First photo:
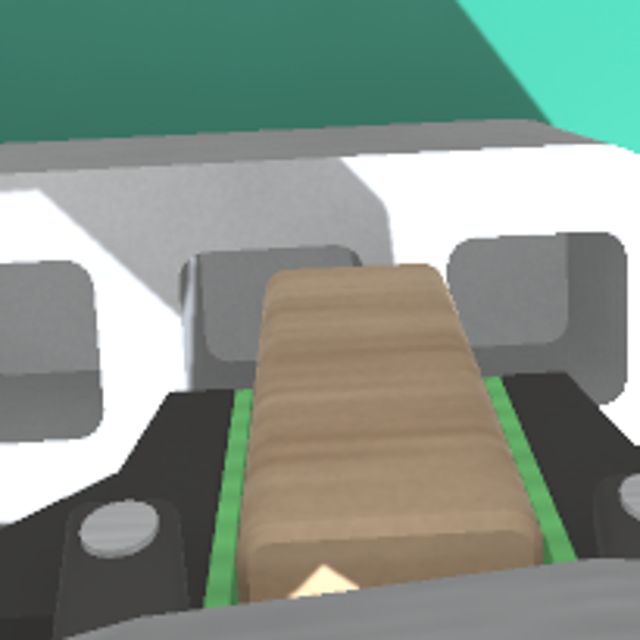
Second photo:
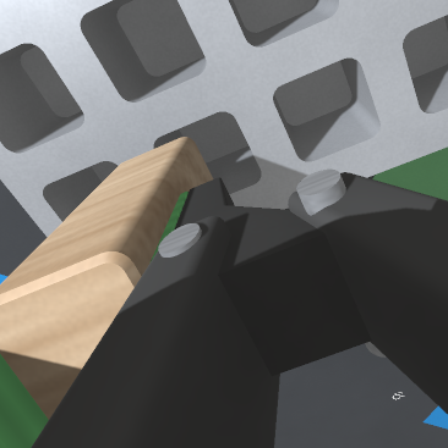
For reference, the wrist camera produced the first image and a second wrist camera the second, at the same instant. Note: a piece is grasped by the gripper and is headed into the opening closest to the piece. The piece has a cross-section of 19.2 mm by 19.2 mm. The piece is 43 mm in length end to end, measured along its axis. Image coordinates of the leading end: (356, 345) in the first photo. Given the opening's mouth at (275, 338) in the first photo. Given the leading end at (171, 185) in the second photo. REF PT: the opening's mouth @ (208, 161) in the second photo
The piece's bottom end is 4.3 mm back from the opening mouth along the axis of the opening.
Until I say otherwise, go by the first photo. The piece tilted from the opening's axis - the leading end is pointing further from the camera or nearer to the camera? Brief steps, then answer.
Leading end at (356, 345)
30 mm back along its center line: (377, 522)
If it were straight, that would be at (385, 475)
The difference has a component of 47.9 px further from the camera
At about 12.27 px/mm, that's 47.9 / 12.27 = 3.9 mm
Its tail end leans asin(3.9 / 30) = 7° that way, so its leading end points nearer to the camera
Final answer: nearer

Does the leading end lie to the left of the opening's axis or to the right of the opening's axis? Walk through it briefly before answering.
Leading end at (356, 345), opening at (275, 338)
Gap along the axis ≈ 4.3 mm
Pushed straight in, it lands at (353, 333)
Its miss has a component of 78.8 px to the right
Scale that way ≈ 8.74 px/mm
Offset = 78.8 / 8.74 = 9.0 mm
Final answer: right

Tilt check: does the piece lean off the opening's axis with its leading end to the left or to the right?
right

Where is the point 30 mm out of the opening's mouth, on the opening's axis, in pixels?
(269, 458)

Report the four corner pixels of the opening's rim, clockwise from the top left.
(176, 253), (363, 243), (370, 420), (189, 432)

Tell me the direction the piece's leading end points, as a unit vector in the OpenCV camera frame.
[-0.03, -0.25, 0.97]

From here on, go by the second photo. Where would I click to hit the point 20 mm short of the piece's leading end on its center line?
(146, 233)

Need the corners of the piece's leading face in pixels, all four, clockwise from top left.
(119, 166), (189, 136), (222, 202), (155, 230)

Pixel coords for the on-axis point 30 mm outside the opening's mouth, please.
(192, 251)

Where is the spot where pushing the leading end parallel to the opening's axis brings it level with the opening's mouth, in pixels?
(175, 175)
